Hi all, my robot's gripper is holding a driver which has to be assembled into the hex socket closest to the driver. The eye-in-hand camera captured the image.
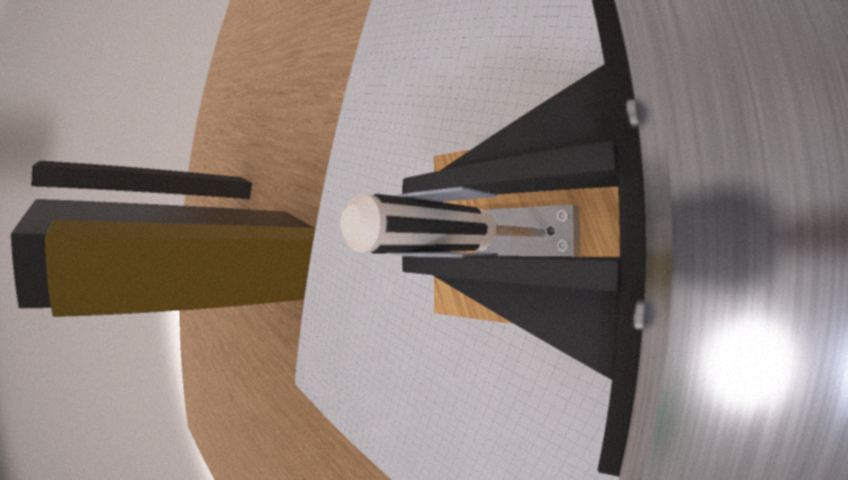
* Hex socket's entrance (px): (550, 230)
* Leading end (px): (542, 232)
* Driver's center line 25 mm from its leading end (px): (521, 231)
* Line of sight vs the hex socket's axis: 21.1°
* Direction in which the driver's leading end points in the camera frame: [0.64, 0.02, 0.76]
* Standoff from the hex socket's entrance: 10.4 mm
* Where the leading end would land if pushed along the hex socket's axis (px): (550, 233)

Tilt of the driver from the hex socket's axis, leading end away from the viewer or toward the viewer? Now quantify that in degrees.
0.0°

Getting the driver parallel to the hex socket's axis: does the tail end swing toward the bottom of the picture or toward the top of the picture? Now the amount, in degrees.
0.0°

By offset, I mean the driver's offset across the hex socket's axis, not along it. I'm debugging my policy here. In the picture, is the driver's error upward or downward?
Downward

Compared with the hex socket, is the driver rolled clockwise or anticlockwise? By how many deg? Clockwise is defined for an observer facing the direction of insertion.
Hard to tell from this view: probably between 5.0° anticlockwise and 36.0° anticlockwise. I'd look again from closer, or from another side.

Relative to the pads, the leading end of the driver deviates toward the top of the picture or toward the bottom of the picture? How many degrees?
0.0°
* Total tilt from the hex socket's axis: 0.0°
